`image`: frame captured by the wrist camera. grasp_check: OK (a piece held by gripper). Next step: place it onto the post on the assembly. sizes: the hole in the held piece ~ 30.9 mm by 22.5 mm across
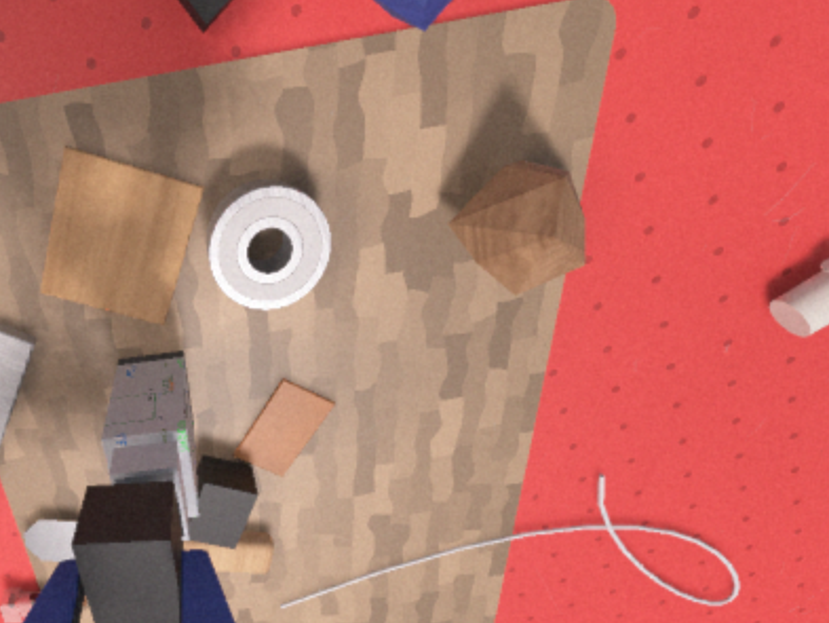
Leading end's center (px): (138, 525)
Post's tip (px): (150, 508)
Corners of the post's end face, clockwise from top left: (108, 474), (177, 467), (189, 540), (126, 546)
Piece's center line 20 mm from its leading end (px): (131, 579)
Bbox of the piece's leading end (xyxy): [87, 479, 186, 566]
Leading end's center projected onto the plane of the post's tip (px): (140, 503)
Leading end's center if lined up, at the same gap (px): (149, 531)
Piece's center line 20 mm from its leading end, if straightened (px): (134, 576)
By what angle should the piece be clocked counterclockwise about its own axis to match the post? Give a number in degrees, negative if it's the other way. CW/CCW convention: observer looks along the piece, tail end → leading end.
1
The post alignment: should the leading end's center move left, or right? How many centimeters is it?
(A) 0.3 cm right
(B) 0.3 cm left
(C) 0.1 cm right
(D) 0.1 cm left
A
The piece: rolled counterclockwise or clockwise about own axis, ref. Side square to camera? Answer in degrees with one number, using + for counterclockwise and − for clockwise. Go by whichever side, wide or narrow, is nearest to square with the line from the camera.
14
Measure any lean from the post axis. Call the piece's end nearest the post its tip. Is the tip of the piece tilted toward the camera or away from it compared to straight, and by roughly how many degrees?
Toward the camera, 3°
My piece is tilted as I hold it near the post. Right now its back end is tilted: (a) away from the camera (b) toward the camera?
a
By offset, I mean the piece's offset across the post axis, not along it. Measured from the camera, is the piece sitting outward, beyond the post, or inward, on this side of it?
Inward
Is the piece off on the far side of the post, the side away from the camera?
No
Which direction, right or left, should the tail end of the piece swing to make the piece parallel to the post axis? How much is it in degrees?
Right, 2°
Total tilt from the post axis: 4°
